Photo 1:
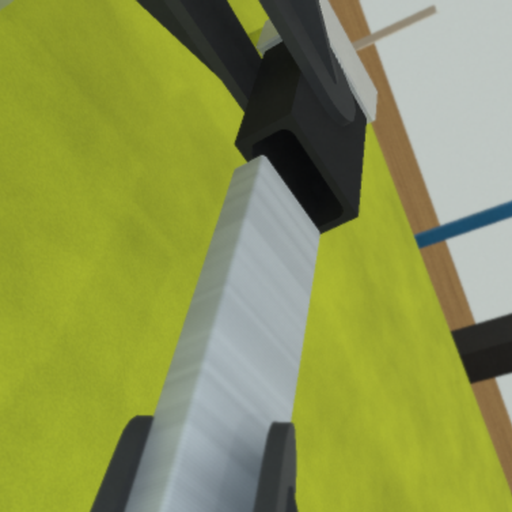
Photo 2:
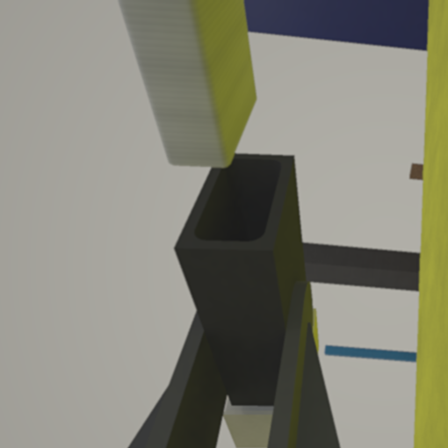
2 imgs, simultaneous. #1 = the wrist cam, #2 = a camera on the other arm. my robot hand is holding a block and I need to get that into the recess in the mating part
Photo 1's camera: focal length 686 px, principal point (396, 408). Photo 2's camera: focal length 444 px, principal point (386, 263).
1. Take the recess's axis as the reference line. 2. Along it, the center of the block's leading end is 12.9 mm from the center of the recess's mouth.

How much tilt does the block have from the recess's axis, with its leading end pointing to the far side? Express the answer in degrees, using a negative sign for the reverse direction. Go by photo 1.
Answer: 0
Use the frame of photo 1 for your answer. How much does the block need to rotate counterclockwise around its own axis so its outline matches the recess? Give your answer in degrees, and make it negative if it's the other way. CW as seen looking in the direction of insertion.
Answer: 0
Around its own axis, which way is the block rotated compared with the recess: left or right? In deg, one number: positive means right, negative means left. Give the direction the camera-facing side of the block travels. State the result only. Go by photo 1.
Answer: 0
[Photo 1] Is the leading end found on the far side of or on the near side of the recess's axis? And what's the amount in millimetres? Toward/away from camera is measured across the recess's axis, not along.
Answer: 2.9 mm to the near side
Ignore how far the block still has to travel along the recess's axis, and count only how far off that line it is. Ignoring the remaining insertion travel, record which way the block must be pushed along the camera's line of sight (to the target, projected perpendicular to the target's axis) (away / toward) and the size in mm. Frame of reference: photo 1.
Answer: Away, 2.9 mm
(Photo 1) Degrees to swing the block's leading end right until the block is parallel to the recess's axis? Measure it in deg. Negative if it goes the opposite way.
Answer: 0
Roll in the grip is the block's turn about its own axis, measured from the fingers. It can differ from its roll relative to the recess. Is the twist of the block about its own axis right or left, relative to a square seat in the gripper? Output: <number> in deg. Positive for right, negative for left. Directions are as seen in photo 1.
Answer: -32
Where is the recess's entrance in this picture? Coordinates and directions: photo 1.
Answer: (298, 182)
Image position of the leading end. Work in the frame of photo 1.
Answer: (278, 203)
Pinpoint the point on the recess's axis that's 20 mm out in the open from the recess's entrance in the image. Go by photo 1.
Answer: (286, 243)
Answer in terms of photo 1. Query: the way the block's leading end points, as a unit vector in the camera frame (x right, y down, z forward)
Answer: [0.02, -0.76, 0.65]
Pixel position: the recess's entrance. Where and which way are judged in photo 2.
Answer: (242, 195)
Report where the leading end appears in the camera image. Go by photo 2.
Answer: (218, 128)
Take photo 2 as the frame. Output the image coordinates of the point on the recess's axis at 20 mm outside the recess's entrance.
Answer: (214, 57)
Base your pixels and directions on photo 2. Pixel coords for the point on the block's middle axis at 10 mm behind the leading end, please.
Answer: (200, 43)
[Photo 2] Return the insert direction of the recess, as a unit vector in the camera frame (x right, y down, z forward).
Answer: [-0.06, 0.72, 0.69]
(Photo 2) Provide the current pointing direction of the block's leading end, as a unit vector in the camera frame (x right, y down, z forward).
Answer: [-0.07, 0.72, 0.69]
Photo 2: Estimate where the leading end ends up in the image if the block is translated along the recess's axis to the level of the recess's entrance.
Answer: (236, 211)
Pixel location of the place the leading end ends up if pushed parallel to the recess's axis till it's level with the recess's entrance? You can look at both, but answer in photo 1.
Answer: (287, 165)
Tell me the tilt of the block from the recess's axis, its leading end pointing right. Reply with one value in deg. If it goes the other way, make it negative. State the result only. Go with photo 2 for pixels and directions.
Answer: 0
